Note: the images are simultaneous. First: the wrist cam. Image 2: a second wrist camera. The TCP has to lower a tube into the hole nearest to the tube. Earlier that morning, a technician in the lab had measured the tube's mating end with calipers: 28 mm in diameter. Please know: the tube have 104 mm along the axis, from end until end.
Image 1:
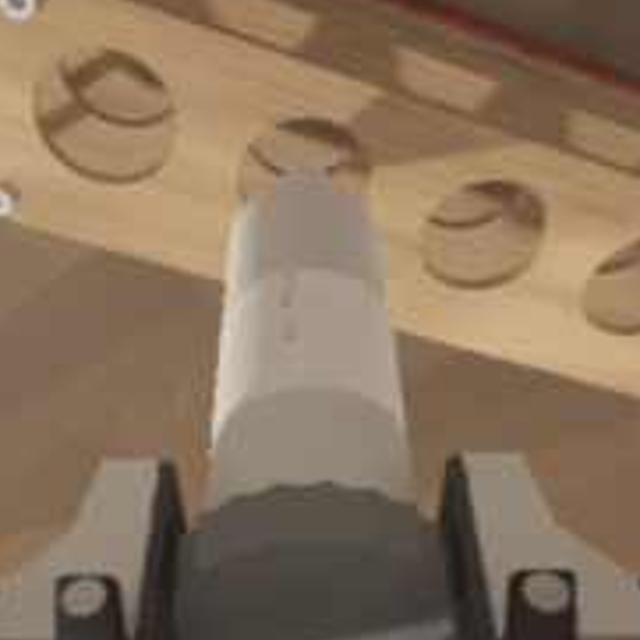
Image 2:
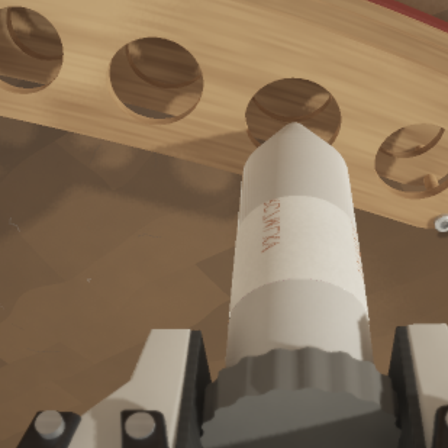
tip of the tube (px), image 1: [303, 177]
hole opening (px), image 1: [305, 182]
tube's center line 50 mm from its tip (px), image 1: [306, 334]
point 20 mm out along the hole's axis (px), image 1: [306, 236]
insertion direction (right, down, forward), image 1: [0.01, -0.72, 0.69]
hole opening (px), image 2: [292, 121]
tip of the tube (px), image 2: [294, 132]
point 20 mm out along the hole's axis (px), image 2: [293, 156]
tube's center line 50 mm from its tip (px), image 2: [297, 241]
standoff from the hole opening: 0.23 cm
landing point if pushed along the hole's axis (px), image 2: [294, 128]
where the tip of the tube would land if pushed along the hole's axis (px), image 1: [303, 171]
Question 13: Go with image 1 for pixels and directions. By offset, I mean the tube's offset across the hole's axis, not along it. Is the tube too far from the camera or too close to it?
Too close to the camera, by 2.6 mm.
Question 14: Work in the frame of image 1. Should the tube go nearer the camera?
No
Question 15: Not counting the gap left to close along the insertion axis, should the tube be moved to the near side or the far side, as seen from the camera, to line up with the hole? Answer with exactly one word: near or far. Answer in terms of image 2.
near
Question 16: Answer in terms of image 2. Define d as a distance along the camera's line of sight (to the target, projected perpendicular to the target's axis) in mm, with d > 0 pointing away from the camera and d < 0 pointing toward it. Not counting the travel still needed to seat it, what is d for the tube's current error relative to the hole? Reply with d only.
2.6
